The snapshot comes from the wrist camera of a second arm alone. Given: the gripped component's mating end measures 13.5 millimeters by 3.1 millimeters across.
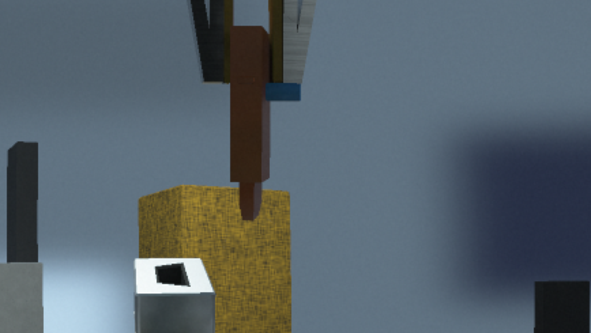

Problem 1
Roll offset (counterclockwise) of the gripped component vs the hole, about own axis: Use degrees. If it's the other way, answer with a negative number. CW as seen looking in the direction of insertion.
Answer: -17
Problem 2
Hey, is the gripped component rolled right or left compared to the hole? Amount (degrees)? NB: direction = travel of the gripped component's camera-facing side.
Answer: Left, 17°
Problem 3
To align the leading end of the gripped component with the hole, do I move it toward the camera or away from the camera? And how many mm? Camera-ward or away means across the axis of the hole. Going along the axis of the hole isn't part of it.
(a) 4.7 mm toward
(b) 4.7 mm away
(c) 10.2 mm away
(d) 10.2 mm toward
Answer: d
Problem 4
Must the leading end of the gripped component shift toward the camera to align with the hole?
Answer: Yes
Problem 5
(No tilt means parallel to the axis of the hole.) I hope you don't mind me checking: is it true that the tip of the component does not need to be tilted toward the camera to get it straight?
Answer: Yes
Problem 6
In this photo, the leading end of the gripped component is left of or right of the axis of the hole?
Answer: Right
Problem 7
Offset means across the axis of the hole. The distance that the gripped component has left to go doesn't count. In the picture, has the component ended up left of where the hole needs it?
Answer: No
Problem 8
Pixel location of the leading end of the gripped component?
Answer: [250, 217]
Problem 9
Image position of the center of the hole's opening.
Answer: [171, 274]
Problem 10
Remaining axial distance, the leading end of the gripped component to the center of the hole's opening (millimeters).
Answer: 9.2 mm
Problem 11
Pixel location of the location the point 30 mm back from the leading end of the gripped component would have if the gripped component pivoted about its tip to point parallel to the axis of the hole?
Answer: [253, 66]
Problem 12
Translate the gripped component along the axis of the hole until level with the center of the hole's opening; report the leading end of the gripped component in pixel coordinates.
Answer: [249, 262]
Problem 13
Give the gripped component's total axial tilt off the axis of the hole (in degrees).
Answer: 4°
